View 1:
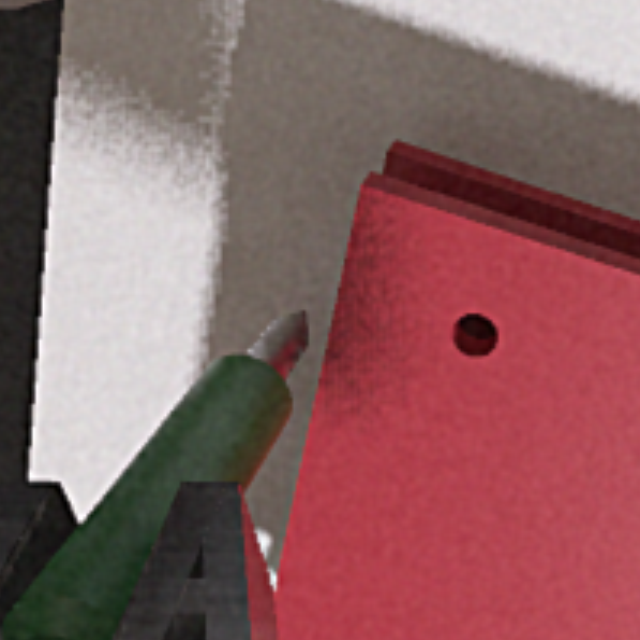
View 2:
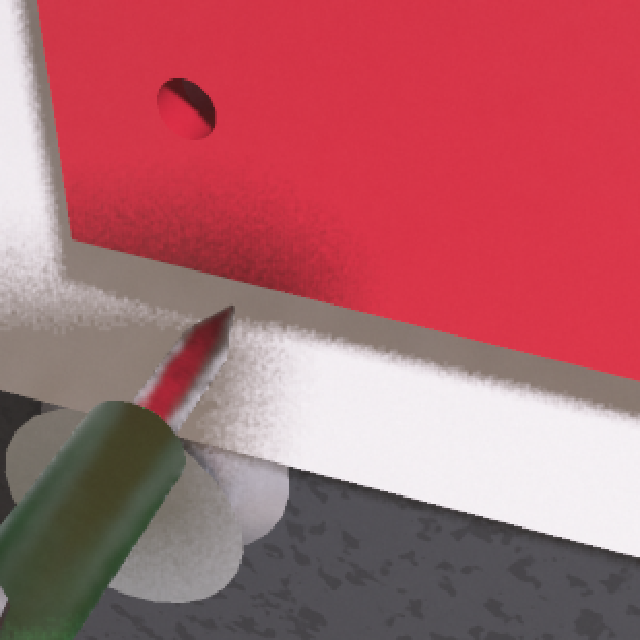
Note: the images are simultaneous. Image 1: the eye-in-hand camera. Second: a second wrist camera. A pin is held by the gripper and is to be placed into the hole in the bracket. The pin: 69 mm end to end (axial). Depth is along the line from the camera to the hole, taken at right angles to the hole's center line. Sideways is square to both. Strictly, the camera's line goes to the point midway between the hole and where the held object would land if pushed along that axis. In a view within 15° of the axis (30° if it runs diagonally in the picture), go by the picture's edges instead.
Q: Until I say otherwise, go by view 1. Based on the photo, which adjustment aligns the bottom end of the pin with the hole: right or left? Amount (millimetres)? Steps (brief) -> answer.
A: Tip at (304, 312), hole at (474, 335)
Gap along the axis ≈ 0.2 mm
Pushed straight in, it lands at (304, 312)
Its miss has a component of 162.3 px left
Scale that way ≈ 8.2 px/mm
Offset = 162.3 / 8.2 = 19.8 mm
Answer: 19.8 mm right
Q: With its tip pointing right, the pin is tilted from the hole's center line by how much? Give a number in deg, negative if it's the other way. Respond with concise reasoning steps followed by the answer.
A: Tip at (304, 312)
50 mm back along its center line: (154, 528)
If it were straight, that would be at (155, 529)
The difference has a component of 1.1 px left
At about 11.98 px/mm, that's 1.1 / 11.98 = 0.1 mm
Its tail end leans asin(0.1 / 50) = 0° that way
Answer: 0
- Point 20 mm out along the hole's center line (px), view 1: (450, 407)
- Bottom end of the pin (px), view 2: (232, 307)
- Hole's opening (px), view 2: (186, 109)
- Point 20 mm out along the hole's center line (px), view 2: (90, 211)
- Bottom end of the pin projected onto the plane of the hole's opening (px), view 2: (232, 307)
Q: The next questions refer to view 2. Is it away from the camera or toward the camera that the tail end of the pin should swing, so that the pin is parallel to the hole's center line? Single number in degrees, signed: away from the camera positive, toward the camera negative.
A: 0
